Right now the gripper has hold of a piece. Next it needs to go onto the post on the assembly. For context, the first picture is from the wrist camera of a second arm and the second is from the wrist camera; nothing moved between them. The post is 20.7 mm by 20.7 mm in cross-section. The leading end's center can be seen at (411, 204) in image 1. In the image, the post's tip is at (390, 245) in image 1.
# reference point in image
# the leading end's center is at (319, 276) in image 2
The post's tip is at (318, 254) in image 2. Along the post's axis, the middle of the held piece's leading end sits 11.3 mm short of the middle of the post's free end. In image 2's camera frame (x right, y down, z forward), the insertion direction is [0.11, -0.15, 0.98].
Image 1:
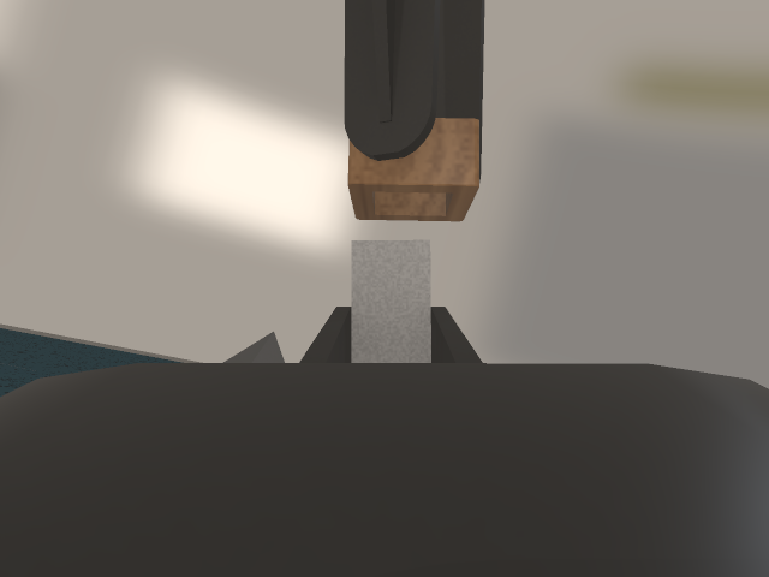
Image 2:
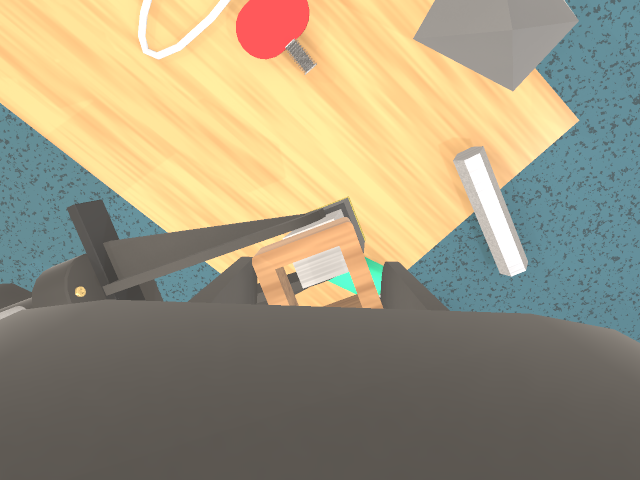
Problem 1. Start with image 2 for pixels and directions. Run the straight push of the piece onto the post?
Not yet. Tilt the piece's back end 6.1 degrees left, pivoting on its leading end. Move the piece 1.8 mm left and 5.8 mm toward the top of the picture. Then push it straight on.
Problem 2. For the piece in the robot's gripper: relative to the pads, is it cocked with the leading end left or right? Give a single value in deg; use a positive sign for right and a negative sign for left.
0.0
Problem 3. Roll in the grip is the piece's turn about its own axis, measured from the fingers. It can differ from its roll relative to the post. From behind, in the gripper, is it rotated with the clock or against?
against
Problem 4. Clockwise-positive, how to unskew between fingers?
+22.4°
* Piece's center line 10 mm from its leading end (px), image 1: (411, 170)
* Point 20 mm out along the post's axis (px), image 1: (389, 174)
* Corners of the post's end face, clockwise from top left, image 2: (282, 238), (333, 218), (353, 270), (303, 288)
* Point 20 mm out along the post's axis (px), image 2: (311, 265)
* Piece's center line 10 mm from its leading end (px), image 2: (319, 283)
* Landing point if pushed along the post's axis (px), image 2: (322, 269)
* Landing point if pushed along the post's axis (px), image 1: (411, 244)
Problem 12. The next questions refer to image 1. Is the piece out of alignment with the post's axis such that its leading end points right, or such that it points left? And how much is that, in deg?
1.4 degrees left
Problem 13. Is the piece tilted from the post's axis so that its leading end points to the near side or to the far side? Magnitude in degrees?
6.0 degrees to the near side
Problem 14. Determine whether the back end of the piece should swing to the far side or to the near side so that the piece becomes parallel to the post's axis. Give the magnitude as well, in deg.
6.0 degrees to the near side
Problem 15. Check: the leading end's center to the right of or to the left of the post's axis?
Right
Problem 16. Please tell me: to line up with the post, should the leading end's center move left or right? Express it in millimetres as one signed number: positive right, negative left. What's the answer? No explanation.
-6.0
